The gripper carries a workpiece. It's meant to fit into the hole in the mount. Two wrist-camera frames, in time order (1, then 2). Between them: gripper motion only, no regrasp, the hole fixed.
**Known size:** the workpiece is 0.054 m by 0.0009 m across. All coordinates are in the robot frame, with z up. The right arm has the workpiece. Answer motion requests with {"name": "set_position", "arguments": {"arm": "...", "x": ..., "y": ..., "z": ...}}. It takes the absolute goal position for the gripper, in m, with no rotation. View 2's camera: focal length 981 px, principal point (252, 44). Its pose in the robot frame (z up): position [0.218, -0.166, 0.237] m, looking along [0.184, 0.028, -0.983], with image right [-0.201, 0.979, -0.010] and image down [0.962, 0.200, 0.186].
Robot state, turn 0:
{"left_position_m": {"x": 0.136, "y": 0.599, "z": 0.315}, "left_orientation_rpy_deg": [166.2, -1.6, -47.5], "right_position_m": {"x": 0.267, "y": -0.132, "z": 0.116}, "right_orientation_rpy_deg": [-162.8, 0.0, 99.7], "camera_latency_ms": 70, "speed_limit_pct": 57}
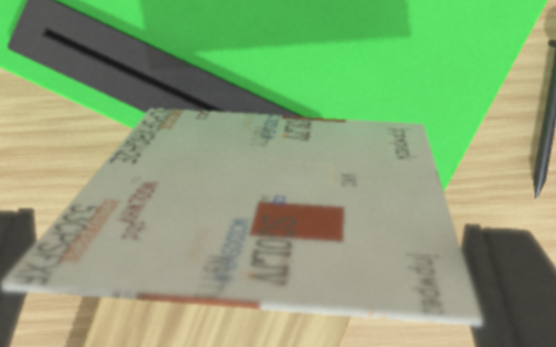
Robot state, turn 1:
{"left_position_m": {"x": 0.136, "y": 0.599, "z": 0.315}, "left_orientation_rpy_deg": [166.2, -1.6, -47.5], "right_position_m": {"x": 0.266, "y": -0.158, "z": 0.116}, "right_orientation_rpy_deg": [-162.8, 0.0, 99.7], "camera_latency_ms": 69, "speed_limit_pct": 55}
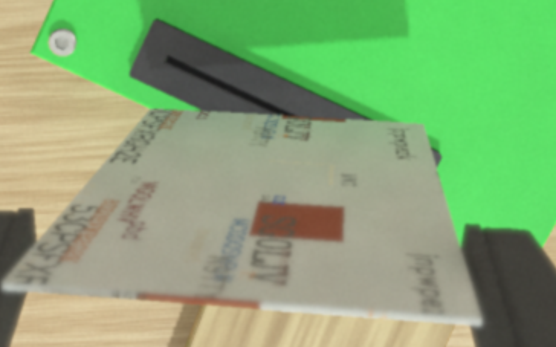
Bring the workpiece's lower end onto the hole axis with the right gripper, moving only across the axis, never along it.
{"name": "set_position", "arguments": {"arm": "right", "x": 0.268, "y": -0.157, "z": 0.116}}
